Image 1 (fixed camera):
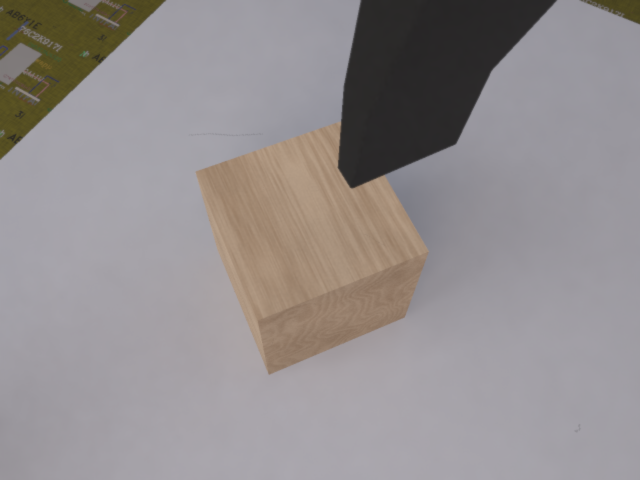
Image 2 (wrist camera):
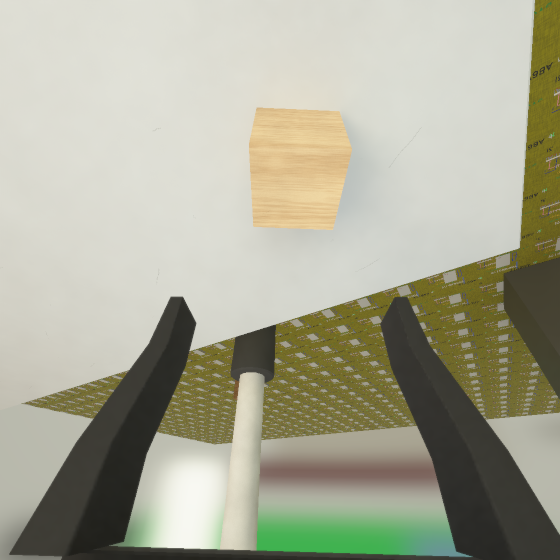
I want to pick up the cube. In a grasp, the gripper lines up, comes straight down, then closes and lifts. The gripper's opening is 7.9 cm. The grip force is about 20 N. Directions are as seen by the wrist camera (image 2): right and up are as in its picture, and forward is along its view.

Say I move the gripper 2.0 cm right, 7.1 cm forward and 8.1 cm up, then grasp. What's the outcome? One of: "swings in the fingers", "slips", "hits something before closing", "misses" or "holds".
hits something before closing
